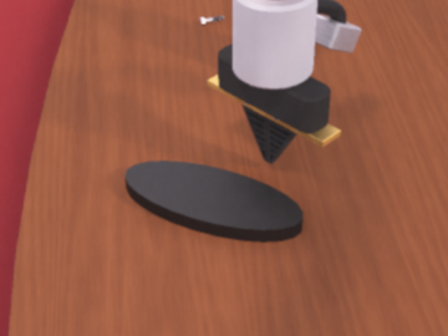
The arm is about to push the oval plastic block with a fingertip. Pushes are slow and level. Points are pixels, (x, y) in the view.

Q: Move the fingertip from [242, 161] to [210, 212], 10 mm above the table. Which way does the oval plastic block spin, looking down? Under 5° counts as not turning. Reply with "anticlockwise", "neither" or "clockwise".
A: clockwise
